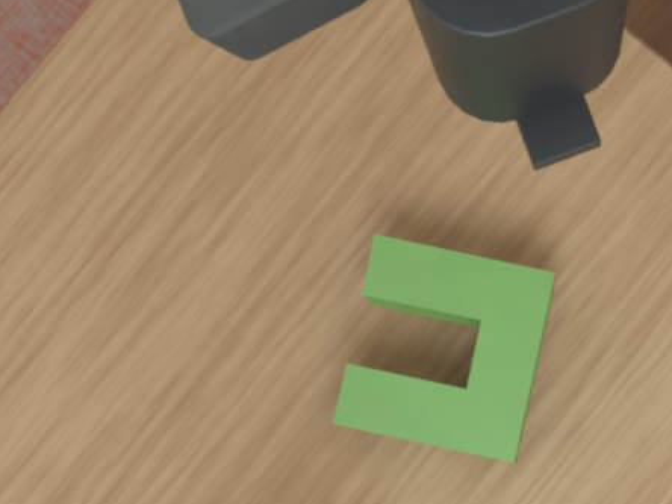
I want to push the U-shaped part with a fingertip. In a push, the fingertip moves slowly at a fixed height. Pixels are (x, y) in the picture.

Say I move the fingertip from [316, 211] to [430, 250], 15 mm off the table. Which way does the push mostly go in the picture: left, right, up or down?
right

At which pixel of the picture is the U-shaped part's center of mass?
[457, 354]

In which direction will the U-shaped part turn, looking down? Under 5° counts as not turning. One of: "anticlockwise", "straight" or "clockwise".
clockwise
